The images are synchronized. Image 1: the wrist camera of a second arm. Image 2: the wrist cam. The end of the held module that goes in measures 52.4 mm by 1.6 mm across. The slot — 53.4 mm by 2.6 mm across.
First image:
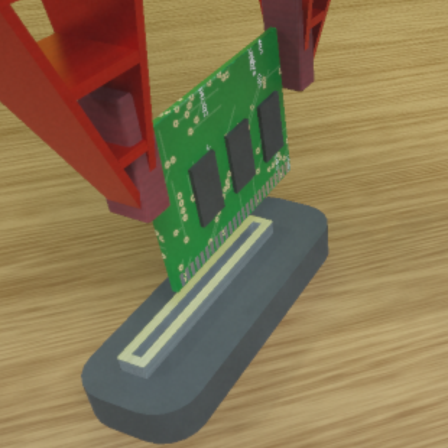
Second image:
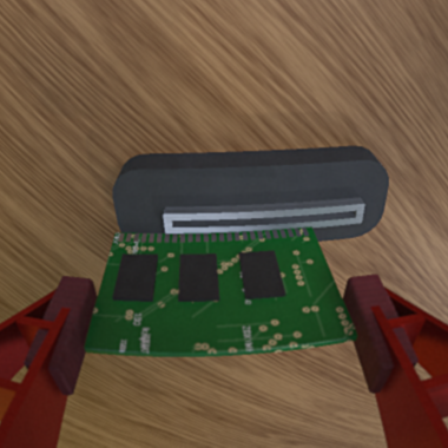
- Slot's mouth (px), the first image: (203, 282)
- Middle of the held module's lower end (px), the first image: (237, 225)
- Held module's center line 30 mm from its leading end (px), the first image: (217, 114)
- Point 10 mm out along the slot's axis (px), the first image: (196, 248)
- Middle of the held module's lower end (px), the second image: (214, 234)
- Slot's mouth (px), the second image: (266, 221)
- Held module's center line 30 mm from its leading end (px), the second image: (220, 321)
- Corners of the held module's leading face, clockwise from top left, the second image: (117, 232), (309, 226), (308, 230), (118, 236)
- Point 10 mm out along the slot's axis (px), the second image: (270, 243)
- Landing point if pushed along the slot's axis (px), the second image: (214, 217)
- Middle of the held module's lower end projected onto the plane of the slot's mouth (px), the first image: (240, 249)
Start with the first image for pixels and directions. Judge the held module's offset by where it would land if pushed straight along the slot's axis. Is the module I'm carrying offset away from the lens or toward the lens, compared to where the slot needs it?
It's offset away from the lens.
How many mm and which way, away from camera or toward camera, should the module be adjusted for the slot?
10 mm toward the camera.
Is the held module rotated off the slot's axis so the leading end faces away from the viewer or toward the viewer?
Away
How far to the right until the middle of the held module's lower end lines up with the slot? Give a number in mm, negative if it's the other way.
-10
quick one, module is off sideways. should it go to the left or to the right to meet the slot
to the left
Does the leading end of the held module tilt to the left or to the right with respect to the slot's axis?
Right
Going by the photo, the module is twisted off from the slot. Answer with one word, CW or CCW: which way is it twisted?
CW
